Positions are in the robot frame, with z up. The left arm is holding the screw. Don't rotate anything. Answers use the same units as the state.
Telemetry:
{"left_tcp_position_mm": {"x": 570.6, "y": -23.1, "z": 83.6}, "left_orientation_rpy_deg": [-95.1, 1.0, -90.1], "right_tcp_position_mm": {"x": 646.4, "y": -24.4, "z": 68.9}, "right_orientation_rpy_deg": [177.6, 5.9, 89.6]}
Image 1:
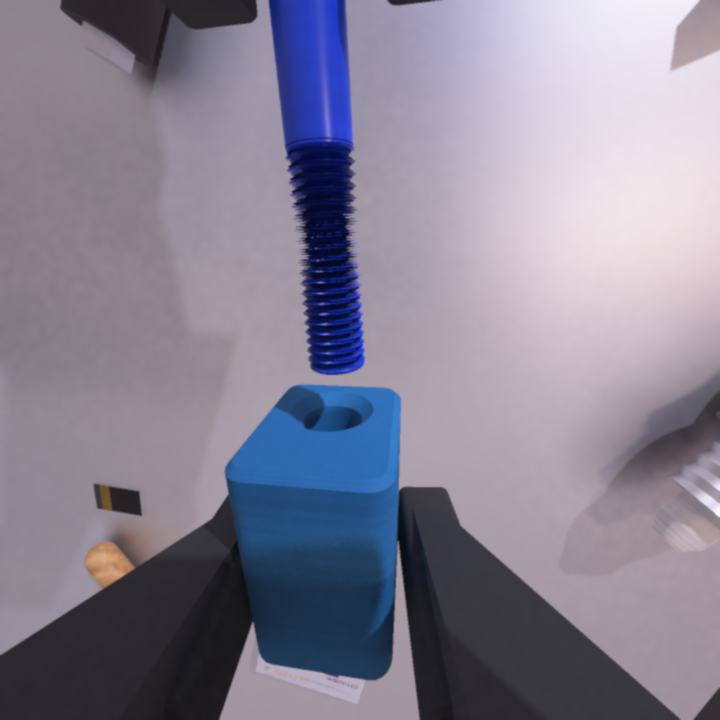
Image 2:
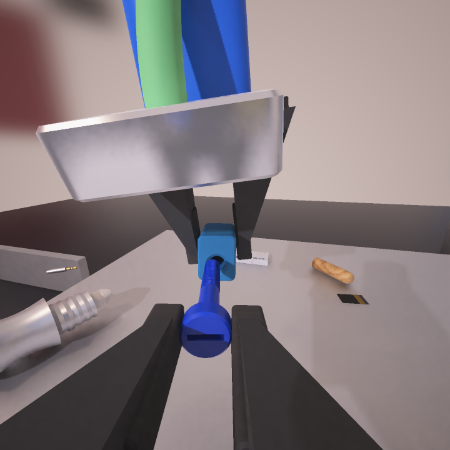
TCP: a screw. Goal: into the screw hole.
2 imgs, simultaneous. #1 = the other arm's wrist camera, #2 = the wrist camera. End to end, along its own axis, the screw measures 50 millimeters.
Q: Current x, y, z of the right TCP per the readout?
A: {"x": 646.4, "y": -24.4, "z": 68.9}

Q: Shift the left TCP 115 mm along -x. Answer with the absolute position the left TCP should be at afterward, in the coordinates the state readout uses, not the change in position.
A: {"x": 455.6, "y": -23.1, "z": 83.6}
